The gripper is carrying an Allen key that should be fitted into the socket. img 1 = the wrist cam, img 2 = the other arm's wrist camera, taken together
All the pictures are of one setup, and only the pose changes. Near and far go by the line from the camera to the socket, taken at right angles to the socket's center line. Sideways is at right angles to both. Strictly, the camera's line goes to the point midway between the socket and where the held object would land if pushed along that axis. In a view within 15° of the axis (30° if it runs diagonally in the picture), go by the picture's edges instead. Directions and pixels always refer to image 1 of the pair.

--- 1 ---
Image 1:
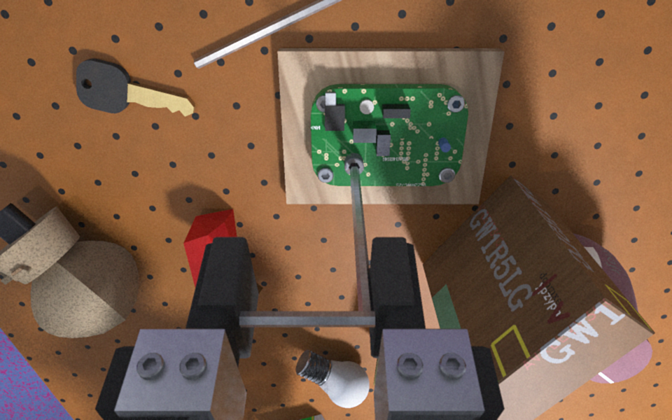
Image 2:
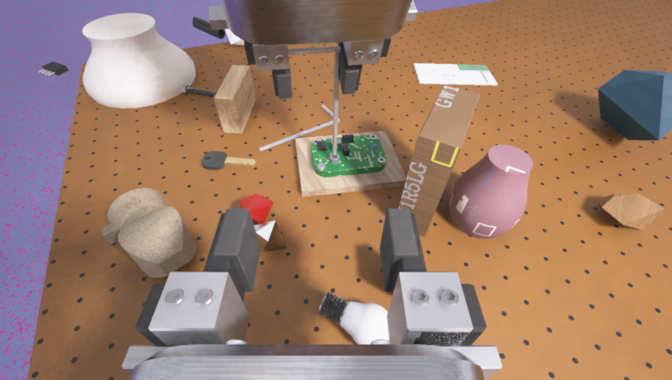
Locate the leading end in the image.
(354, 170)
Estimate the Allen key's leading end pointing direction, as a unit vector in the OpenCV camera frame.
[0.00, -0.49, 0.87]
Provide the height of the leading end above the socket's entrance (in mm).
2.5 mm

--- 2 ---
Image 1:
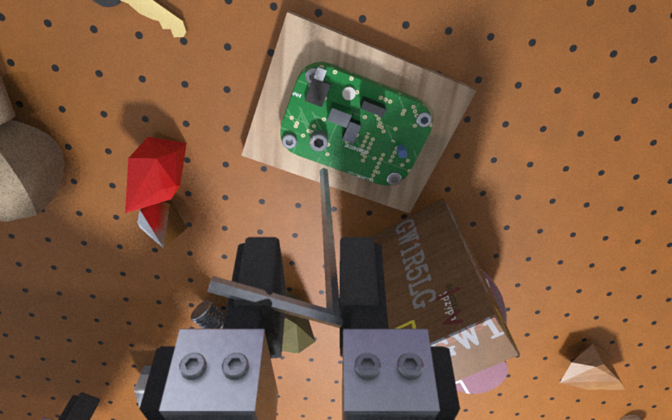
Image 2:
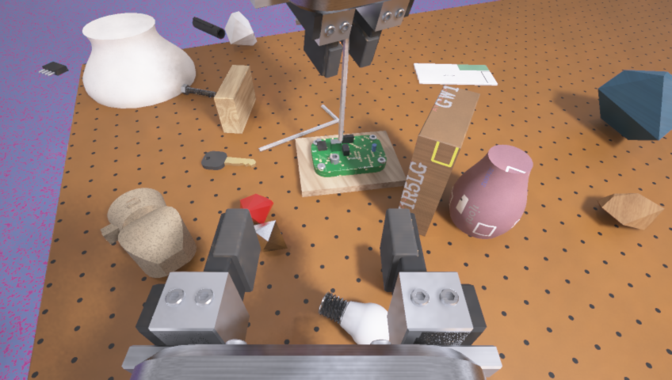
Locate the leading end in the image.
(323, 171)
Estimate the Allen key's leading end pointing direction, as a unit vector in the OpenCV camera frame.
[-0.05, -0.48, 0.88]
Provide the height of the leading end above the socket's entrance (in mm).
18.5 mm

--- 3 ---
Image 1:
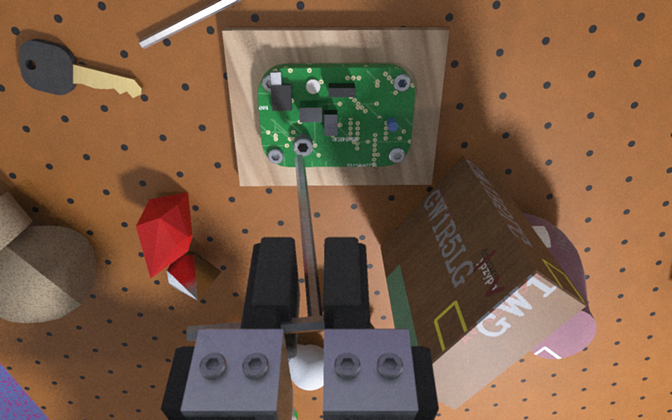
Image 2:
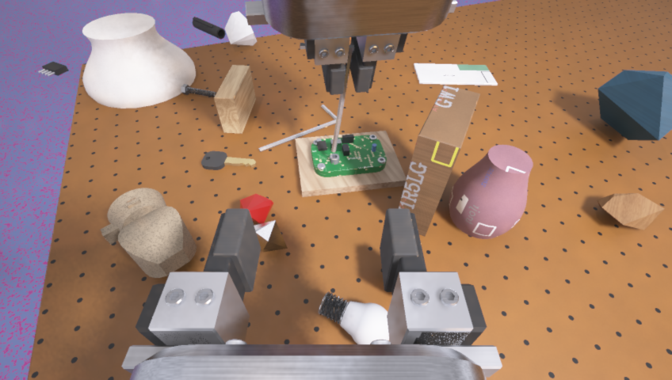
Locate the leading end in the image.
(299, 158)
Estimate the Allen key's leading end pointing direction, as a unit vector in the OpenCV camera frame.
[-0.11, -0.55, 0.82]
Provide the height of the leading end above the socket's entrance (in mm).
6.8 mm

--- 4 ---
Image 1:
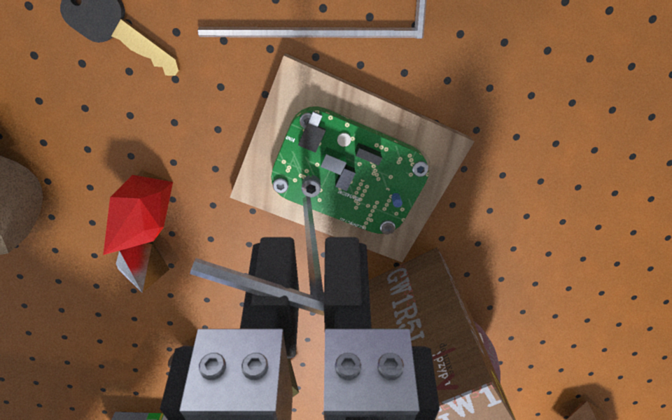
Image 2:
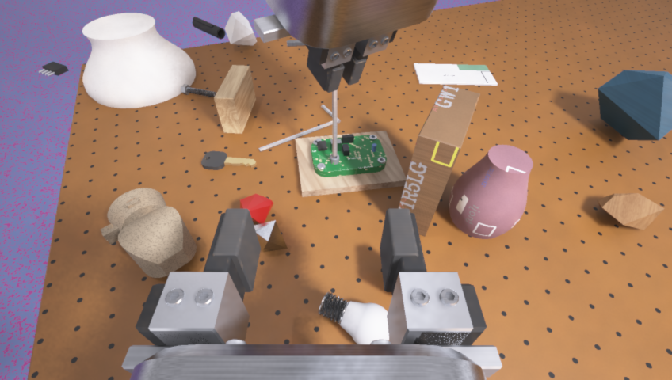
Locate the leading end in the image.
(306, 199)
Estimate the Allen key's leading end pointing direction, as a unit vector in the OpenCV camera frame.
[-0.09, -0.31, 0.95]
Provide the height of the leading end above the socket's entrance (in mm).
4.0 mm

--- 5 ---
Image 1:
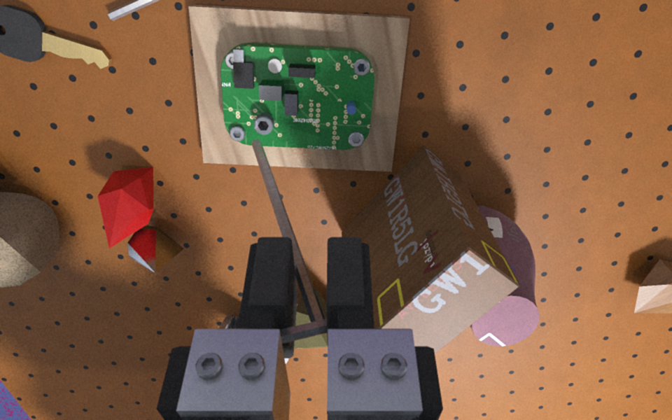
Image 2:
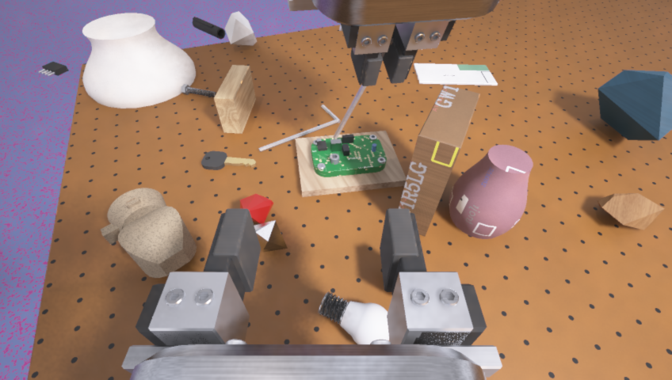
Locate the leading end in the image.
(256, 142)
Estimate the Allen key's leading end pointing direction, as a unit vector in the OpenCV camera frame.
[-0.30, -0.63, 0.72]
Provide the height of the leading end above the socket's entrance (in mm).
18.7 mm
